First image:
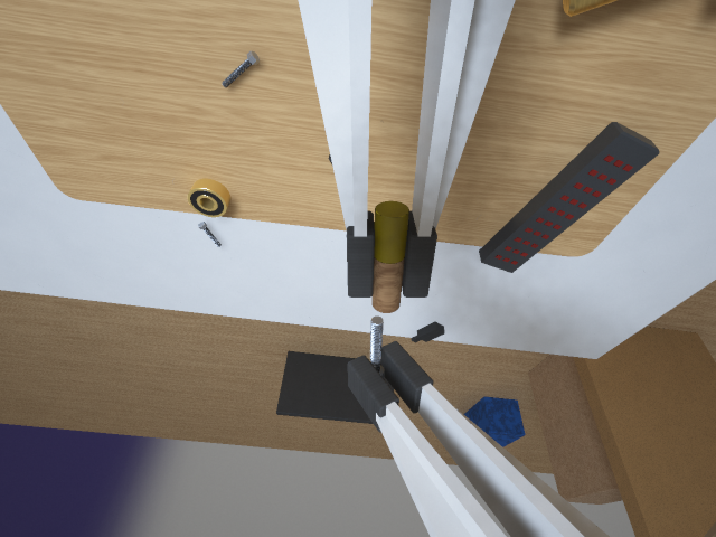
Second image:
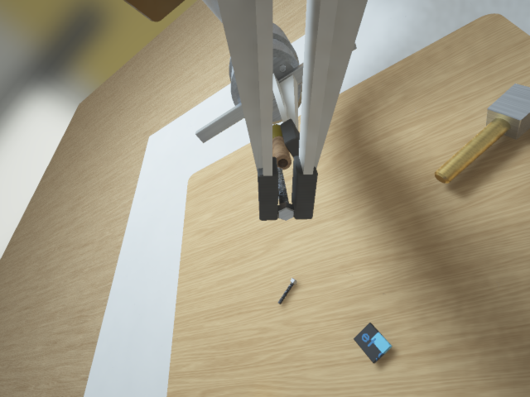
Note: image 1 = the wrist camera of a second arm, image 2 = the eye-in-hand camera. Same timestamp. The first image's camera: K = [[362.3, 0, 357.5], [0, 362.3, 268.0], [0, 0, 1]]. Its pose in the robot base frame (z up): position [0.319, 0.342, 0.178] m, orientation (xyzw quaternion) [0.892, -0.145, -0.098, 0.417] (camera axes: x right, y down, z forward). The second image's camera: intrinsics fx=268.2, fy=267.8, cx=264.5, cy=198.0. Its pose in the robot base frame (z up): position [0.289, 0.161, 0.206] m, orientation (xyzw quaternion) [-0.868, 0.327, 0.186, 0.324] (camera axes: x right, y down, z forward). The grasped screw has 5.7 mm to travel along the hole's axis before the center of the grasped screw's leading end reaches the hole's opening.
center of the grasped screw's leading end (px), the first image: (377, 320)
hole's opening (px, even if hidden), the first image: (385, 304)
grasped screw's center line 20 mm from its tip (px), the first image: (375, 360)
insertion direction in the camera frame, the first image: [0.00, -0.79, -0.62]
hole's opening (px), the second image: (282, 163)
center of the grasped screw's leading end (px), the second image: (278, 170)
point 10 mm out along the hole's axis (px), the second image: (285, 175)
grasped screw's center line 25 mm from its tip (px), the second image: (285, 208)
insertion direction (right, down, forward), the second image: [-0.07, -0.66, 0.75]
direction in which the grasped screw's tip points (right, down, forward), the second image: [-0.07, -0.66, 0.75]
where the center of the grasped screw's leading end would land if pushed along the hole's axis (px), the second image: (277, 163)
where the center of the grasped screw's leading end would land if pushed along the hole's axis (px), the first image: (377, 307)
